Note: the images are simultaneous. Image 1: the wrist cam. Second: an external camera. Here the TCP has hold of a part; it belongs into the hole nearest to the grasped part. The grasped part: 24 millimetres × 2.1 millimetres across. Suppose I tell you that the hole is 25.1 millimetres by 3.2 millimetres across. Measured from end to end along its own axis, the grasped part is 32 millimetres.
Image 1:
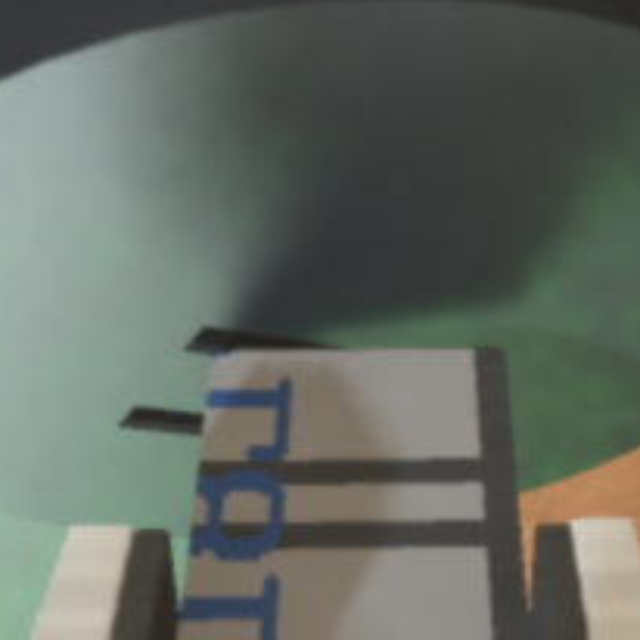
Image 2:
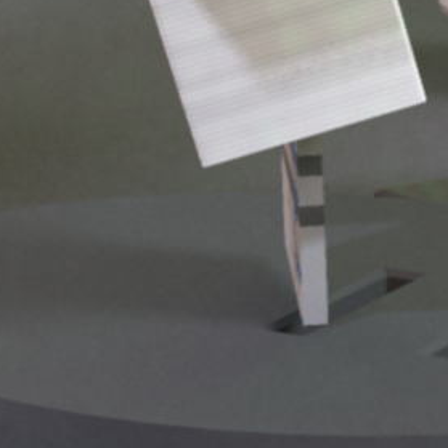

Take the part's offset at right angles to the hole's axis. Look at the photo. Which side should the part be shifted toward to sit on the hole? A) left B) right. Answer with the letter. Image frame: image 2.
B
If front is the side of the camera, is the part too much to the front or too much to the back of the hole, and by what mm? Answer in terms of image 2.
Too much to the back, 1.6 mm.
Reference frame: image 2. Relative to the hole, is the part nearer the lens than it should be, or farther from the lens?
Farther
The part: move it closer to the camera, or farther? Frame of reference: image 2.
Closer
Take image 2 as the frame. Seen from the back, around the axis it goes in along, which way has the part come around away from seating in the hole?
Counterclockwise
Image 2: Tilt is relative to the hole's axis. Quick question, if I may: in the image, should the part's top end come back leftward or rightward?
It should come back 4° rightward.
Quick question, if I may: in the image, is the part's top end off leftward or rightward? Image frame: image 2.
It is off 4° leftward.
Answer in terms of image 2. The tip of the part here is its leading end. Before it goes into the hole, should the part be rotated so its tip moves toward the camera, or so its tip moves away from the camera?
It should be rotated so its tip moves toward the camera.
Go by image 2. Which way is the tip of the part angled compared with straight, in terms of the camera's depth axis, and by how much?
Away from the camera, 7°
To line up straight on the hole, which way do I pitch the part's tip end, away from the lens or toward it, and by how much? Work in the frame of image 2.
Toward the lens, 7°
